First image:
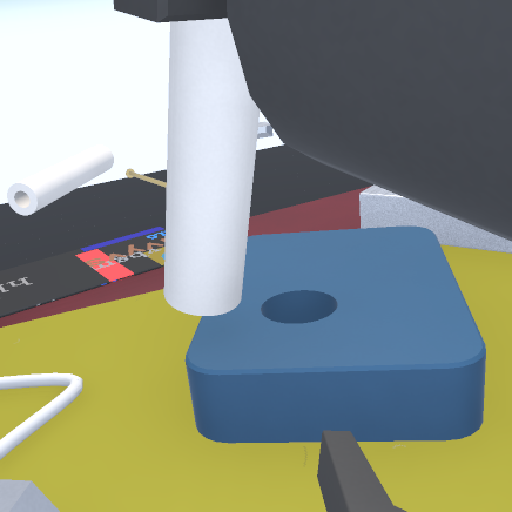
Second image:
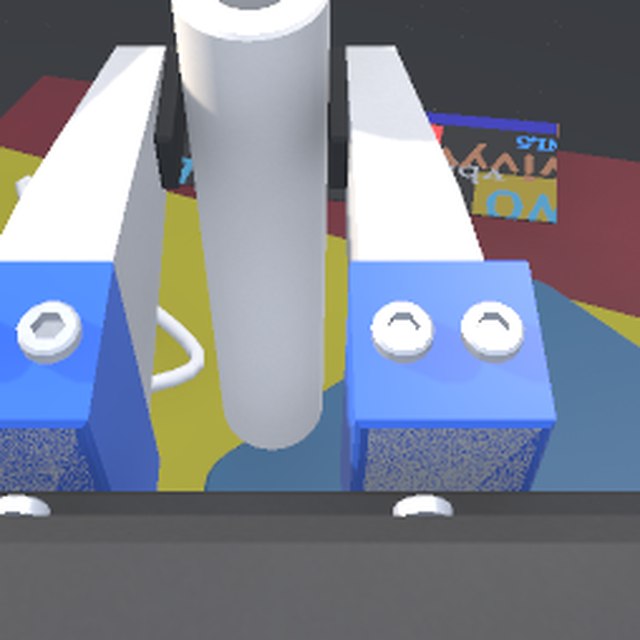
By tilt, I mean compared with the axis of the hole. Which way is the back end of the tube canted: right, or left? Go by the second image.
It's canted right.
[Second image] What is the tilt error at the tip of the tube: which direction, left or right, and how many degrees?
Left, 2°
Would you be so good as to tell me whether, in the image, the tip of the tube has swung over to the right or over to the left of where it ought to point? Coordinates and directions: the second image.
It has swung 2° over to the left.
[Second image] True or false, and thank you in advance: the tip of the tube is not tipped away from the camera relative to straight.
False
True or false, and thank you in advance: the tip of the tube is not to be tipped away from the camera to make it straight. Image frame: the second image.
True
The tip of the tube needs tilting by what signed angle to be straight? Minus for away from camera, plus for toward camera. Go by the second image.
+14°
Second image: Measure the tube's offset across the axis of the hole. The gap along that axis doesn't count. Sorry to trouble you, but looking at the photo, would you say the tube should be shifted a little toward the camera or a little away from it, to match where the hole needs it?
toward
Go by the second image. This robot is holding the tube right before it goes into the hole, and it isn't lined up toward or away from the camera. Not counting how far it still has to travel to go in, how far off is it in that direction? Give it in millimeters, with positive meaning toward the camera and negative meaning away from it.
-10 mm
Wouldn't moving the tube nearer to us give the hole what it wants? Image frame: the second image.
Yes
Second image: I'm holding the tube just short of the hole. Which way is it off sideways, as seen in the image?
Left.
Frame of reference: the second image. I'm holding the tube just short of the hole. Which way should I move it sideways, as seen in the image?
Right.
